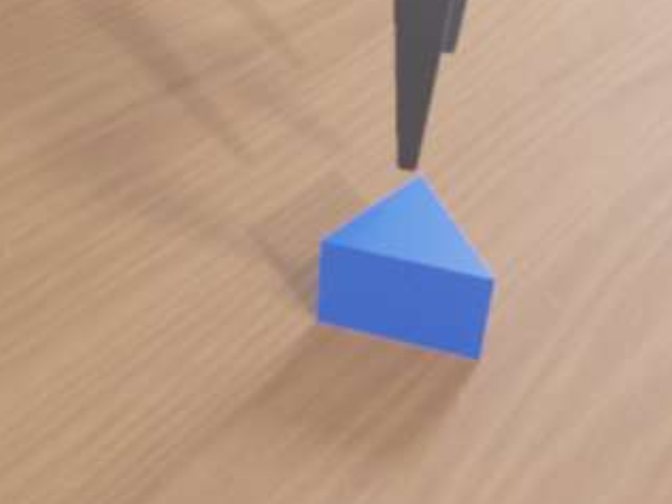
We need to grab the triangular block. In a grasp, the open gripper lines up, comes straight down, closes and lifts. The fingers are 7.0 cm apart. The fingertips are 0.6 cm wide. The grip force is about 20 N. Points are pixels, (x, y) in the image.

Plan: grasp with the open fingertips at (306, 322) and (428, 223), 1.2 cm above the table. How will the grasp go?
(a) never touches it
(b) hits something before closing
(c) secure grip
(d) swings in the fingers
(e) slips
c
